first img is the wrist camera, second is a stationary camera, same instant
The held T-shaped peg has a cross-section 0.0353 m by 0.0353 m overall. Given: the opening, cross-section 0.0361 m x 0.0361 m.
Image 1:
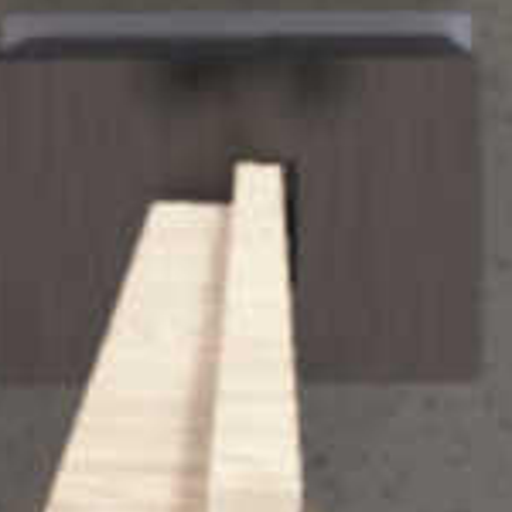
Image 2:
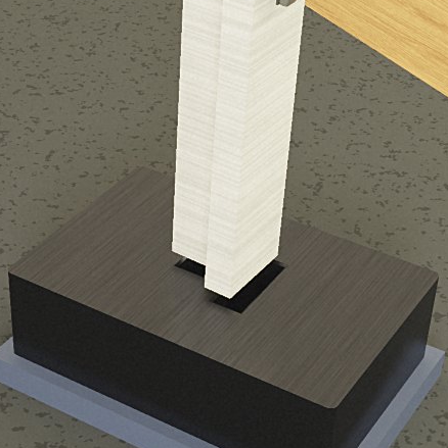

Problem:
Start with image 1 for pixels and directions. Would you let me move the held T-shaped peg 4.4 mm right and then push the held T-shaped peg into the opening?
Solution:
Not yet. Roll the held T-shaped peg 2° counterclockwise, as seen from its tail end. Then make that move, and push it straight in.
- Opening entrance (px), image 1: (231, 223)
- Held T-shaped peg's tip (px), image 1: (215, 225)
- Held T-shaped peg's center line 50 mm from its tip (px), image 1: (203, 308)
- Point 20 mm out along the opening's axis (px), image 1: (227, 252)
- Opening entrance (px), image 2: (223, 272)
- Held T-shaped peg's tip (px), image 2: (216, 259)
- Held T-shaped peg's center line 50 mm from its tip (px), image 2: (224, 153)
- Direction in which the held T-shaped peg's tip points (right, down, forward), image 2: [-0.04, 0.80, 0.60]
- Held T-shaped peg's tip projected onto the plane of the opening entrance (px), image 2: (216, 267)
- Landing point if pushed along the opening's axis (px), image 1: (216, 220)
